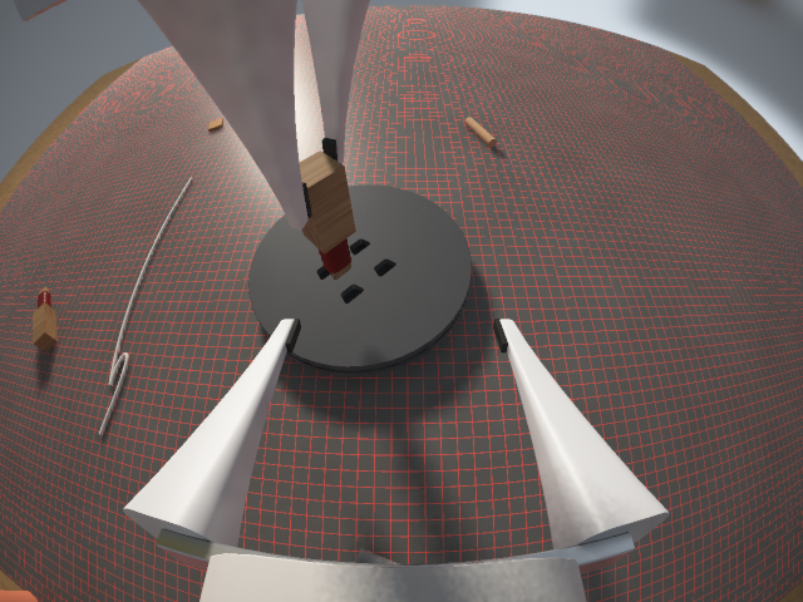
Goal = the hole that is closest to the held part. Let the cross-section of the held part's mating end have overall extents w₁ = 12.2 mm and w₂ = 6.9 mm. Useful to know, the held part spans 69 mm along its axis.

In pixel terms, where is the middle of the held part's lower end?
[340, 272]
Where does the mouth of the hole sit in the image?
[351, 292]
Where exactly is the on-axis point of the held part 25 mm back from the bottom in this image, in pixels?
[331, 241]
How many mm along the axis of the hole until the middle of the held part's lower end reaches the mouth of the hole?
20.1 mm
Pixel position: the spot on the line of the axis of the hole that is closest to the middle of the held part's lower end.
[346, 272]
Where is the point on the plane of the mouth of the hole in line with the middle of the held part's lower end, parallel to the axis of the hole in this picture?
[345, 292]
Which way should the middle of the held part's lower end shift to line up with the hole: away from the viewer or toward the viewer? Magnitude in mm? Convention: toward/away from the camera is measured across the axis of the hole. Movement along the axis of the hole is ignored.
1.3 mm toward
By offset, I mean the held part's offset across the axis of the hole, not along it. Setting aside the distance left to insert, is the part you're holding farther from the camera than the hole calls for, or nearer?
Farther
